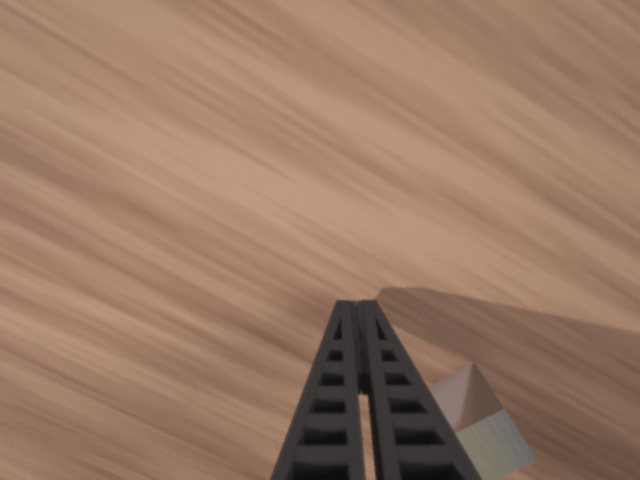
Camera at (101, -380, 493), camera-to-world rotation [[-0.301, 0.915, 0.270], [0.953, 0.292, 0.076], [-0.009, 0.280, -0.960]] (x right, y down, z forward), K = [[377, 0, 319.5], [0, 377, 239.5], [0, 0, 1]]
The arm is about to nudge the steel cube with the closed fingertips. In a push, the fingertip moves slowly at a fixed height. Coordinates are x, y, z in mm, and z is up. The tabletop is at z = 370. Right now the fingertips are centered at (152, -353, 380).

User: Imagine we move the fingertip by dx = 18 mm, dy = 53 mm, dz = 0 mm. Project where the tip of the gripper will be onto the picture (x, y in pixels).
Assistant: (481, 397)

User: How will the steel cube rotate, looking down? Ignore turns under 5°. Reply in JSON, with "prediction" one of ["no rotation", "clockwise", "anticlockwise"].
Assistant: {"prediction": "clockwise"}

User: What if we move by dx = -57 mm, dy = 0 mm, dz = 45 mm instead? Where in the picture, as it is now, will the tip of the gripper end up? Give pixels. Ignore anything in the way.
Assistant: (483, 148)

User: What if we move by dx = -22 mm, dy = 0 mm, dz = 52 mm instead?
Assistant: (418, 338)
